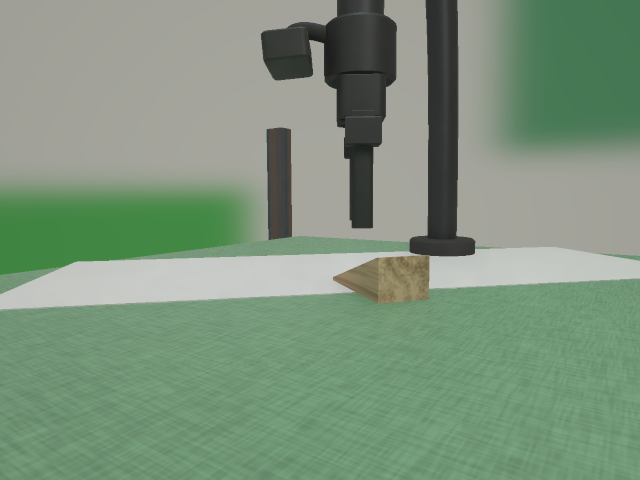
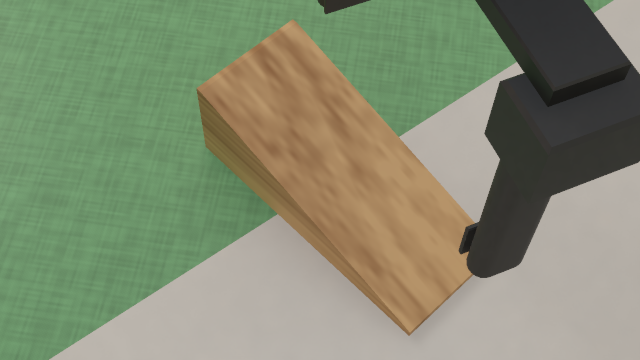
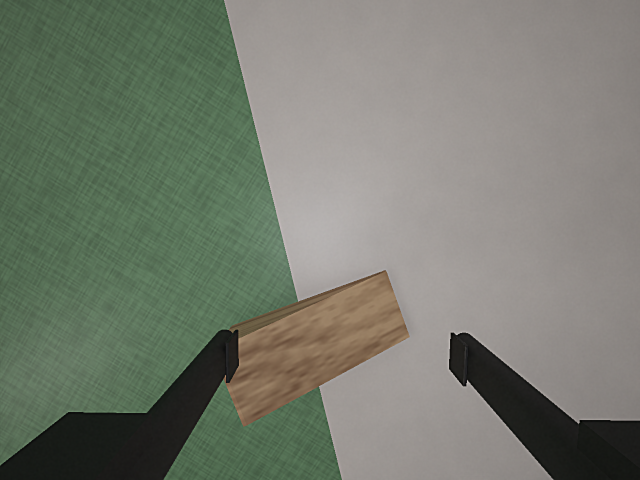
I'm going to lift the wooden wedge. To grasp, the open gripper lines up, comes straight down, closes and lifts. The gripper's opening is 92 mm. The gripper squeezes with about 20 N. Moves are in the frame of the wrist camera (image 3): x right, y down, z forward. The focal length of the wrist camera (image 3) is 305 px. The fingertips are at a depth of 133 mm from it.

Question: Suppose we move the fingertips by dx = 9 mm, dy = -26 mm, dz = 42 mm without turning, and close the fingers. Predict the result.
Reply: The fingers miss it, and close on air.

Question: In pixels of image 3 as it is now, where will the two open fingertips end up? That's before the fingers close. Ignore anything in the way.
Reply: [273, 276] and [433, 278]

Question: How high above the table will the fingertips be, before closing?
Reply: 13 mm

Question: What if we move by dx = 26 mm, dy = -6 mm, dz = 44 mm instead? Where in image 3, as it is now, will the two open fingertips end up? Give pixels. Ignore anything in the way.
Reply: [302, 310] and [461, 312]

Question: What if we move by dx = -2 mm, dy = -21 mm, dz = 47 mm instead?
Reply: [256, 283] and [411, 285]

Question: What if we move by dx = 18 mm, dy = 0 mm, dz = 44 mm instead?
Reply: [290, 321] and [448, 323]
